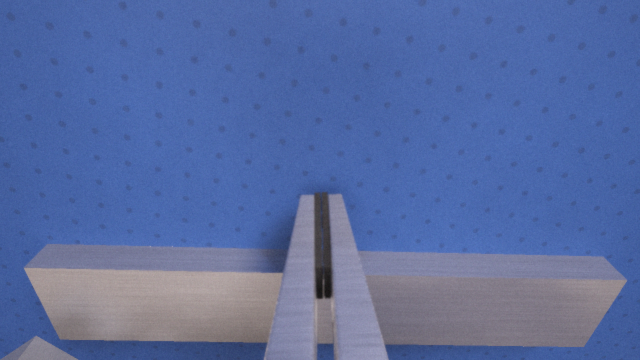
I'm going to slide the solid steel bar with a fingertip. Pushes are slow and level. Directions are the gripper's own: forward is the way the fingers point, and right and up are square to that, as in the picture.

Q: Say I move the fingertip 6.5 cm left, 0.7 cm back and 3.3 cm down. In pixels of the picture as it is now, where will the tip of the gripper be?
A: (156, 284)

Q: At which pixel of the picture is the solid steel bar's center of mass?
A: (330, 298)

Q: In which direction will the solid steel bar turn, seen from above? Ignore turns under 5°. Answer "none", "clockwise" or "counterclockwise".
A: counterclockwise
